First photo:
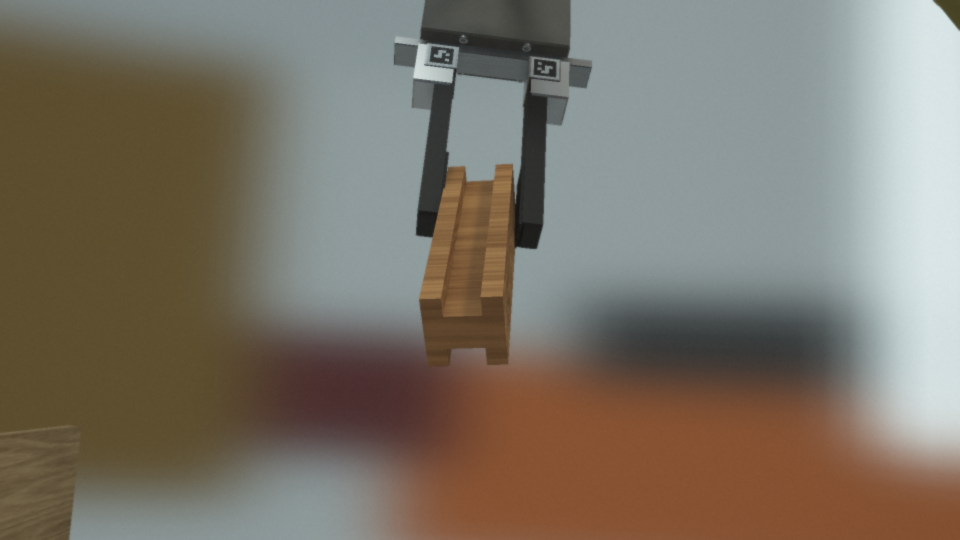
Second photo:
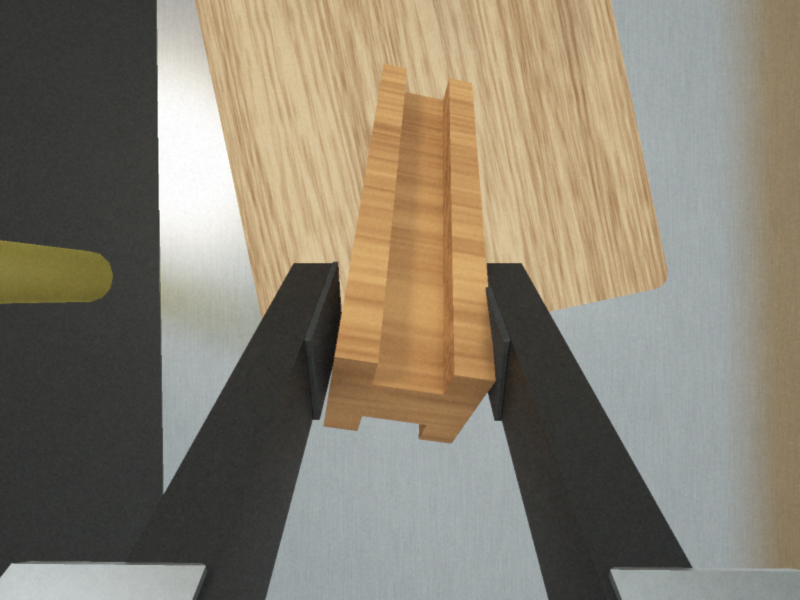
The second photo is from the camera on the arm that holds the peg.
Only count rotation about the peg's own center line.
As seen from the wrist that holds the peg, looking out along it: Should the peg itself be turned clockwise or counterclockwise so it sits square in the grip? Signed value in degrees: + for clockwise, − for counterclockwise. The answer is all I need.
-11.6
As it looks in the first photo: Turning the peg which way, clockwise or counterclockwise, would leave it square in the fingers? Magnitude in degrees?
11.6 degrees clockwise
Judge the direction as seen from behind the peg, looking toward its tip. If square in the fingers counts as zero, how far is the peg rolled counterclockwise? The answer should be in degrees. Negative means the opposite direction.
-11.6
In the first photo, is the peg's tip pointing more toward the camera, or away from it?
Toward
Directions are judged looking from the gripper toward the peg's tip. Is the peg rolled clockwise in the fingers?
Yes
